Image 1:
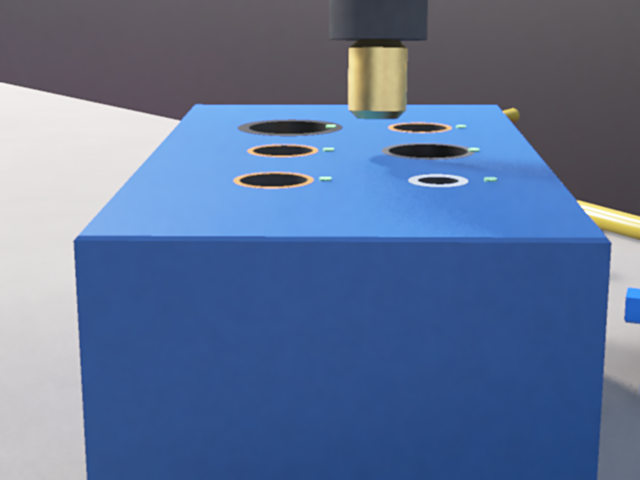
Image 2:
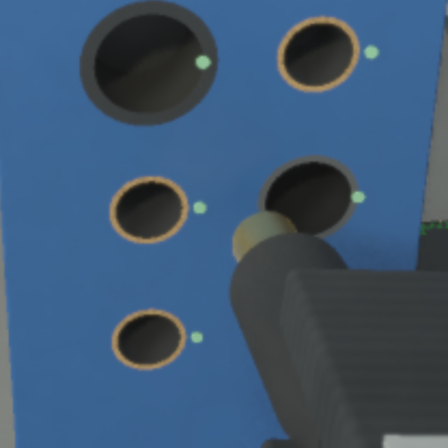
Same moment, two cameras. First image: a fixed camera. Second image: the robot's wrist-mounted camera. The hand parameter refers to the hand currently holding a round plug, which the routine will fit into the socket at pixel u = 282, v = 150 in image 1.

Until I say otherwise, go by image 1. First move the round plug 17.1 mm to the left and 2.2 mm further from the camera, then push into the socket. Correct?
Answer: Not yet. Swing the round plug's rear end 7° nearer to the camera, pivoting on its leading end. Then make that move, and slide it straight in.
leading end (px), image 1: (377, 118)
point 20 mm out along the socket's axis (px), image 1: (281, 40)
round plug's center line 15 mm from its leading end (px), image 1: (378, 33)
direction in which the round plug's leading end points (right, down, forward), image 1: [-0.01, 0.99, 0.13]
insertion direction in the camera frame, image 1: [0.00, 0.97, 0.25]
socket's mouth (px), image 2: (148, 210)
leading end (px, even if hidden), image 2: (262, 236)
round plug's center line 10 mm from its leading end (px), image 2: (280, 272)
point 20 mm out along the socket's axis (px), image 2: (170, 295)
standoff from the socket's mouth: 6.2 mm
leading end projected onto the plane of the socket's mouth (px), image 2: (252, 213)
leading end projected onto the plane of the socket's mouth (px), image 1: (376, 152)
